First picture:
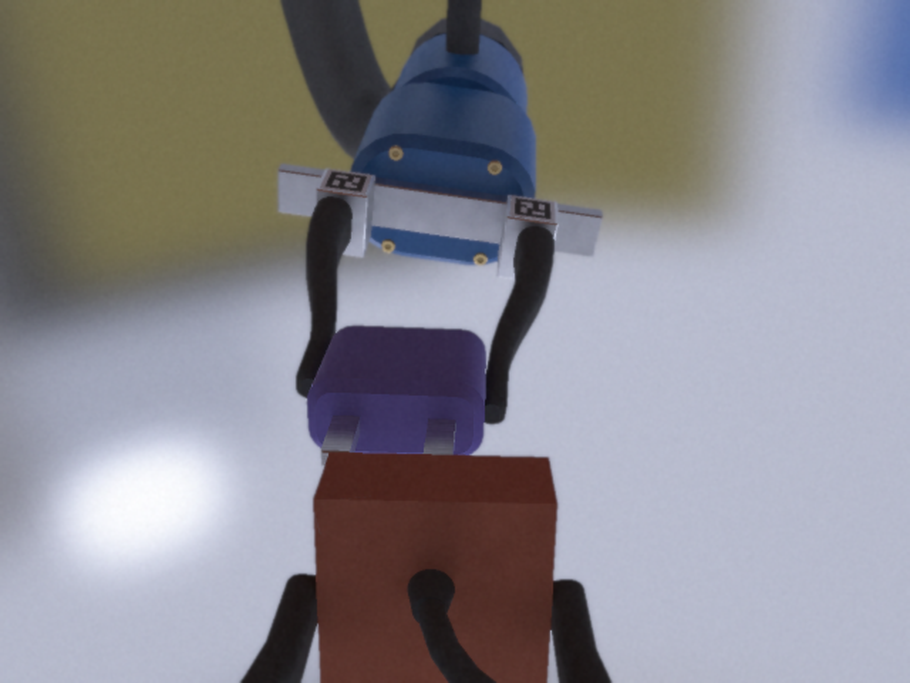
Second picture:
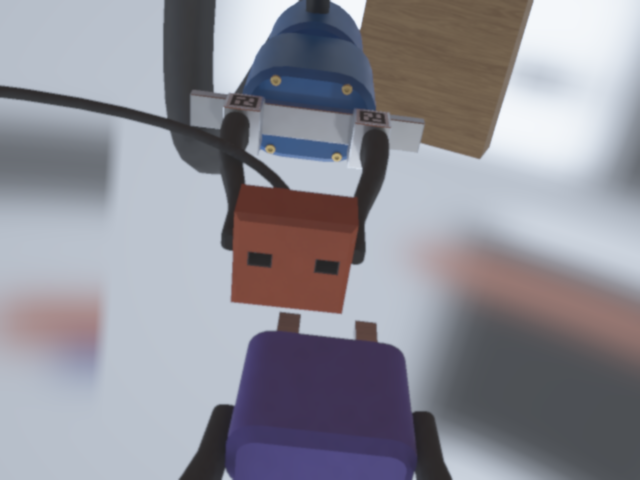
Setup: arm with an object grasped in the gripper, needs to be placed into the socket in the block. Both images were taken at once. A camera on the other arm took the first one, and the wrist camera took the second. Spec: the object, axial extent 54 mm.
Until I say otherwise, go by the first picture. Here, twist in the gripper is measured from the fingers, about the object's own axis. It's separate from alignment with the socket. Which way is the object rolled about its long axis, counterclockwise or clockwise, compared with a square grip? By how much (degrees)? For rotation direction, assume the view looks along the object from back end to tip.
6 deg clockwise
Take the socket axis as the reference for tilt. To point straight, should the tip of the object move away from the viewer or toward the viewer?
toward
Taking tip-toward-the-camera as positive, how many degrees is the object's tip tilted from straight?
-5 degrees
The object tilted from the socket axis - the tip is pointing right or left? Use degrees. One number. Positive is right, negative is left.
-1
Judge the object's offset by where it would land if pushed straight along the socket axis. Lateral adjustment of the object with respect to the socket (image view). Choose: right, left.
Right
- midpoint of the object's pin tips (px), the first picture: [386, 461]
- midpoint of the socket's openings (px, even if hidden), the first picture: [435, 529]
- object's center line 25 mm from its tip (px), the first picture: [398, 407]
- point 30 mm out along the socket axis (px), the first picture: [441, 458]
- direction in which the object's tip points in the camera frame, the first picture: [-0.03, 0.40, -0.92]
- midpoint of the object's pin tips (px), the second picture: [327, 321]
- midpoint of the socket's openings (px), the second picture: [293, 263]
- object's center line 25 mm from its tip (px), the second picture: [324, 381]
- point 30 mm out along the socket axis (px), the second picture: [286, 327]
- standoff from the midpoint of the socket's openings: 27 mm
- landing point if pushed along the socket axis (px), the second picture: [329, 265]
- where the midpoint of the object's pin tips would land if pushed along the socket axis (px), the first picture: [373, 525]
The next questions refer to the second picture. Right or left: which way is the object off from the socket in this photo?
It's off to the right.
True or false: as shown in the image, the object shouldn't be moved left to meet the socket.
False
